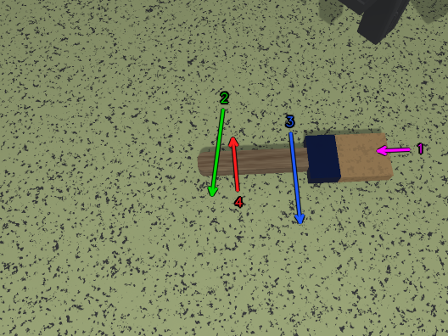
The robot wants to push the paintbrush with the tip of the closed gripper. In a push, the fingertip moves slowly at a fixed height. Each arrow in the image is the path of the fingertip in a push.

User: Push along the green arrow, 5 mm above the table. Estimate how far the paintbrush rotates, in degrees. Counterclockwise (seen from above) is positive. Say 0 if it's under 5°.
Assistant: 23
